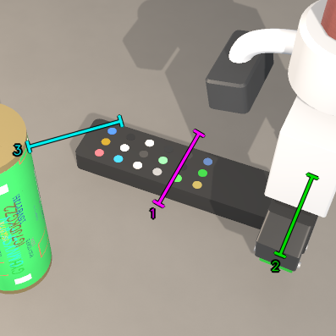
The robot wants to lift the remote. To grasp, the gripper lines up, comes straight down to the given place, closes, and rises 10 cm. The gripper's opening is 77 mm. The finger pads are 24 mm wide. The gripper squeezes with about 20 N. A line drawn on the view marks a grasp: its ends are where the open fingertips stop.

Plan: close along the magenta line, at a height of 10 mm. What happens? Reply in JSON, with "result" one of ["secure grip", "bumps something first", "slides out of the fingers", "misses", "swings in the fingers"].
{"result": "secure grip"}
